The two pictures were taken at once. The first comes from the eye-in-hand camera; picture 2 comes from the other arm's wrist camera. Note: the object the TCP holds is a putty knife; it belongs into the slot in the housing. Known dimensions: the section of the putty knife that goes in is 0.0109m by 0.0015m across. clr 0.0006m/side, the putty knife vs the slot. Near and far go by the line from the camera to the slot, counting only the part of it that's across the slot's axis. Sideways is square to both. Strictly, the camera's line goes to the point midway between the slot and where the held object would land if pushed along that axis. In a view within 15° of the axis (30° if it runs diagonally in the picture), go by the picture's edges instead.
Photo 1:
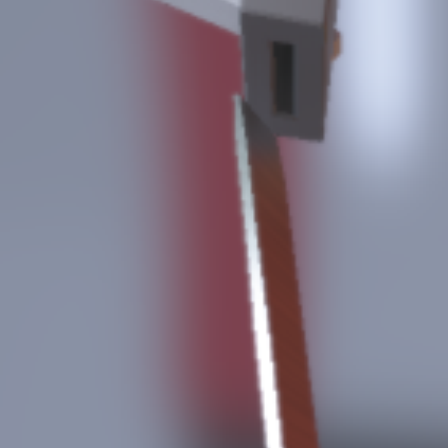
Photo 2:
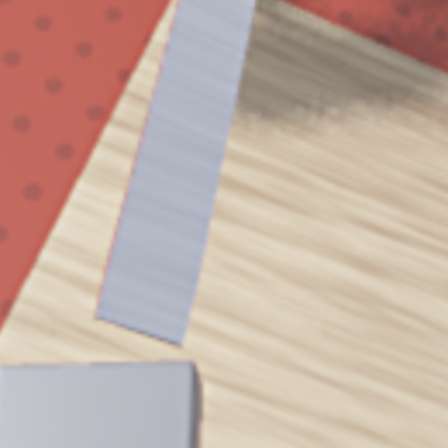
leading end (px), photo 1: (256, 117)
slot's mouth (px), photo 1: (284, 82)
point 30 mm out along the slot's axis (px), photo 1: (262, 240)
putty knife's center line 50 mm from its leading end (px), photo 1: (293, 433)
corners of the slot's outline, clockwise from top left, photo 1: (273, 43), (293, 47), (294, 117), (275, 114)
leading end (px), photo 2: (138, 331)
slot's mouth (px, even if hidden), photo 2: (105, 375)
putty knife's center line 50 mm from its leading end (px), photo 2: (214, 13)
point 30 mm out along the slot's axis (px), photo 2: (124, 136)
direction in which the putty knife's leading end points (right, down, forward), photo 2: [-0.08, 0.76, -0.64]
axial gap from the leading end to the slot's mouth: 3.8 mm
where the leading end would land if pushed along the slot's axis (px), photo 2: (136, 365)
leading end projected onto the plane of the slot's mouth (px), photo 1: (259, 99)
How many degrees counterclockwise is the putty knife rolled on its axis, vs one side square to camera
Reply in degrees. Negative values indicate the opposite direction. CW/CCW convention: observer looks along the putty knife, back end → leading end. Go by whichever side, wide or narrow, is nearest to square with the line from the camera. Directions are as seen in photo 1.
26
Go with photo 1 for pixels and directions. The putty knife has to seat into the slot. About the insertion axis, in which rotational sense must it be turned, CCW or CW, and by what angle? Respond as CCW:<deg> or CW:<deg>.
CW:28
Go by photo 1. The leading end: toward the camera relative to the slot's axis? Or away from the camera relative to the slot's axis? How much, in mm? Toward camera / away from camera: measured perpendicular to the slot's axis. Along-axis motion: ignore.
away, 4.3 mm
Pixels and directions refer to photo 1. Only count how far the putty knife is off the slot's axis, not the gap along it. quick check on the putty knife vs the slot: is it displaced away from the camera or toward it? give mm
away from the camera, 4.3 mm
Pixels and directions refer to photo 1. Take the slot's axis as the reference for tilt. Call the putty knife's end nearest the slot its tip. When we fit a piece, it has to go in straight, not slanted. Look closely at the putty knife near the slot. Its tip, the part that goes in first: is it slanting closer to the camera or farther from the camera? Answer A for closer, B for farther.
A
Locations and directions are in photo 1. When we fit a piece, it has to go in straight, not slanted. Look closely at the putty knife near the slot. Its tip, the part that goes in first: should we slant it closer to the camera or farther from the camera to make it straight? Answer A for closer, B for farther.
B
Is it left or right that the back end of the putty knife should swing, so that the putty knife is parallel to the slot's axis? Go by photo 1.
left
